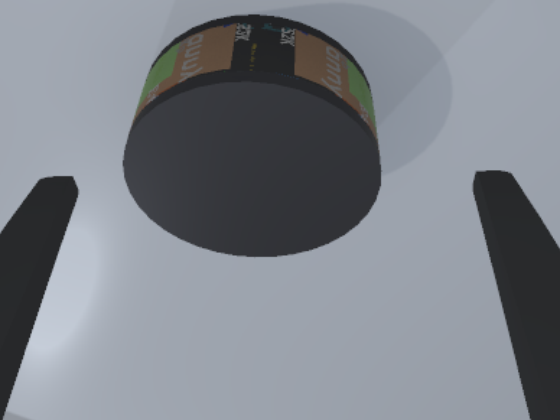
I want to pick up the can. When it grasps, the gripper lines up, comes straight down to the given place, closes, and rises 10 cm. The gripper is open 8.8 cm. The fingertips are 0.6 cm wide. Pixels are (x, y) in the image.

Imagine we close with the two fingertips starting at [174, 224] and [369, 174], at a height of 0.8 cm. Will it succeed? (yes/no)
no
